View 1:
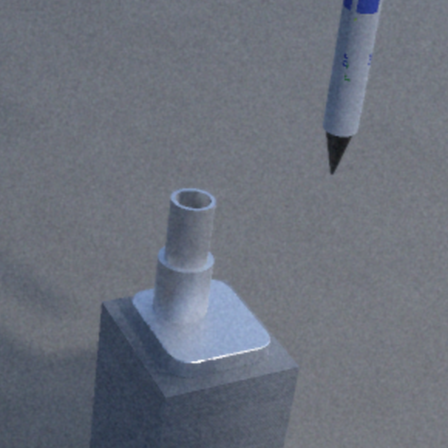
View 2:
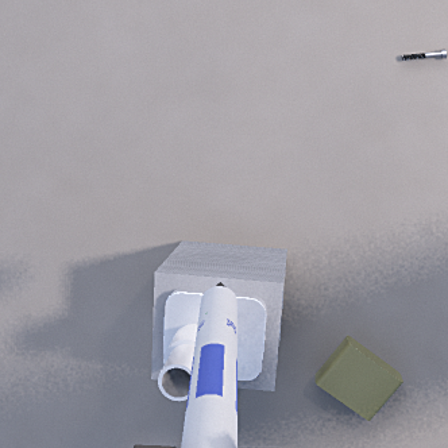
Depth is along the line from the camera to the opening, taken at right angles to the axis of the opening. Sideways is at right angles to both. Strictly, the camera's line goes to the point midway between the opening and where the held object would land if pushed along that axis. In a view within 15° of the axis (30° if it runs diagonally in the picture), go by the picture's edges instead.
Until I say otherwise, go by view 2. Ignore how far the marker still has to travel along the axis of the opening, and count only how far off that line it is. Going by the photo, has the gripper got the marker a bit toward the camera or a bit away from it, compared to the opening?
A bit toward the camera, 44.0 mm.
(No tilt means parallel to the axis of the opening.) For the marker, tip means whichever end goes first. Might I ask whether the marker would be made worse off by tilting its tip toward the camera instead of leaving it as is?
Yes
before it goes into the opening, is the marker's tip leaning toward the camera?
yes
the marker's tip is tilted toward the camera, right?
yes
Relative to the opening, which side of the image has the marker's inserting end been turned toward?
Left
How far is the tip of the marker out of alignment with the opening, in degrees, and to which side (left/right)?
7 degrees, left
